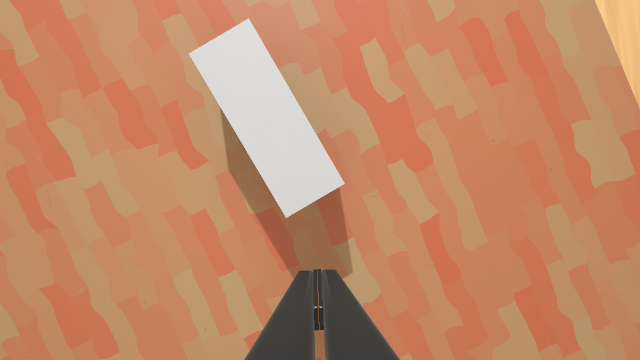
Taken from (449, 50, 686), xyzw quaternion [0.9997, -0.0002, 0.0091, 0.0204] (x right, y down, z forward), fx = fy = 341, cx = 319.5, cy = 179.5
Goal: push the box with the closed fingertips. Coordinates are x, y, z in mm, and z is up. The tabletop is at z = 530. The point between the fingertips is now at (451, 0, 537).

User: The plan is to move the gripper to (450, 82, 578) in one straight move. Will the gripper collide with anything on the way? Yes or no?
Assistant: Yes

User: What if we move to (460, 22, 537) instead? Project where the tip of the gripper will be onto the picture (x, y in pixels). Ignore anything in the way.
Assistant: (337, 229)
